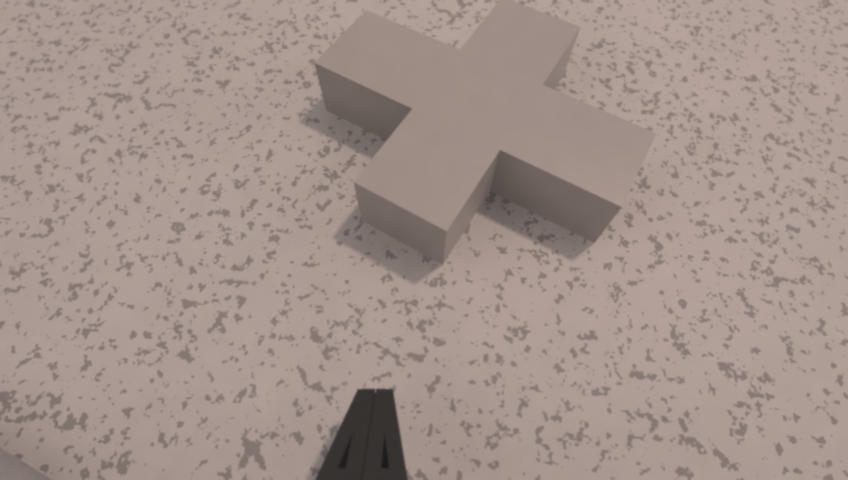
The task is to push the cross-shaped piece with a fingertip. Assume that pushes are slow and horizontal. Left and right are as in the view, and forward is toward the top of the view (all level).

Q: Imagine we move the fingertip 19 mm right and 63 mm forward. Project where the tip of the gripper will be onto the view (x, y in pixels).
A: [450, 186]

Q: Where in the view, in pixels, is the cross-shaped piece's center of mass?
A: [474, 120]

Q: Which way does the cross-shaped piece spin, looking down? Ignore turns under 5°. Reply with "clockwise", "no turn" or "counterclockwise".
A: no turn

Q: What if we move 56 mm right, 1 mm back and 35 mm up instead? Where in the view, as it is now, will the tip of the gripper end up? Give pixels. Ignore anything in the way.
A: [684, 388]
